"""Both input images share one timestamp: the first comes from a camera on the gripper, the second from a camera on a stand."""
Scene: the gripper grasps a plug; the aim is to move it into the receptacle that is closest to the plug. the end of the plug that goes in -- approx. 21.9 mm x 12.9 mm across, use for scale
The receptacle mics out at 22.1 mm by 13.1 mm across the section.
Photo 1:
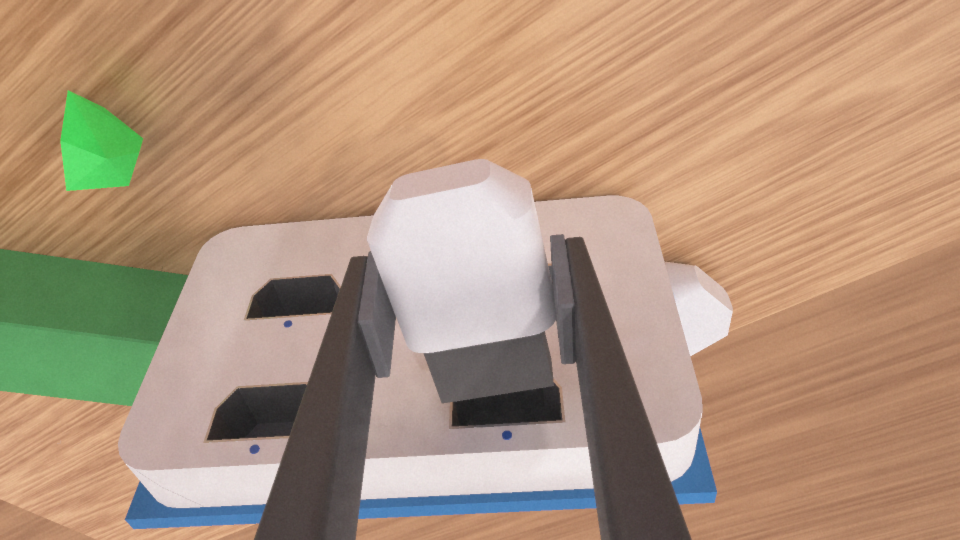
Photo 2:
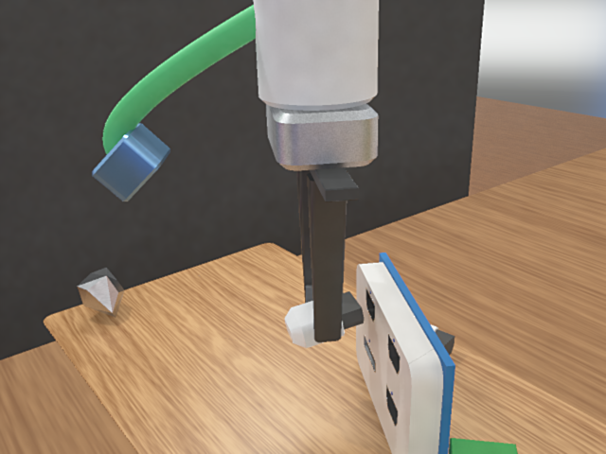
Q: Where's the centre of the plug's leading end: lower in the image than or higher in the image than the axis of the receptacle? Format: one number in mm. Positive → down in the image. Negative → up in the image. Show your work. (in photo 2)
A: Tip at (357, 308), receptacle at (370, 306)
Gap along the axis ≈ 8.1 mm
Pushed straight in, it lands at (370, 306)
Its miss has a component of 0.7 px down in the image
Scale that way ≈ 1.68 px/mm
Offset = 0.7 / 1.68 = 0.4 mm
=> +0.4

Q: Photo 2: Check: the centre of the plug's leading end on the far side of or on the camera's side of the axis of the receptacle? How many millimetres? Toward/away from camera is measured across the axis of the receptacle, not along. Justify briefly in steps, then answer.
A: Photo 2: tip at (357, 308), receptacle at (370, 306)
Photo 1: tip at (497, 372), receptacle at (505, 396)
Let g be the gap along the axis, d the offset away from photo 2's camera, and s the offset downward in photo 2
s ≈ 0.4 mm
In photo 2 it looks 7.8 mm out along the axis: 0.98 g + 0.21 d = 7.8
In photo 1 it looks -1.0 mm across the axis (right is positive): 0.9 d - 0.44 s = -1.0
Solving: g = 8.2 mm, d = -0.9 mm
=> Camera's side, 0.9 mm

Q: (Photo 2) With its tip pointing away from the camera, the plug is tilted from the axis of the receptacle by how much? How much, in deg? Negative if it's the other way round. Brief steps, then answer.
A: If it were straight, the plug would be seen about 79° from end-on
It's seen about 78° from end-on
Its rear end leans 79 - 78 = 1° towards the camera, so its tip points away from the camera
=> +1
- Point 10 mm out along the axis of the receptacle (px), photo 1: (501, 366)
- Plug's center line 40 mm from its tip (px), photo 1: (445, 197)
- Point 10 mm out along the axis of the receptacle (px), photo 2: (354, 307)
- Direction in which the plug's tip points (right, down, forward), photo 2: [0.95, -0.29, 0.16]
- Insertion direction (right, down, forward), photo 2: [0.99, -0.08, 0.11]
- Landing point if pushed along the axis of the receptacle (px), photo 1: (501, 397)

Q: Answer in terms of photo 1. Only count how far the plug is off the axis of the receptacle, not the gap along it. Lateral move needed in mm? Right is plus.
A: 1.0 mm
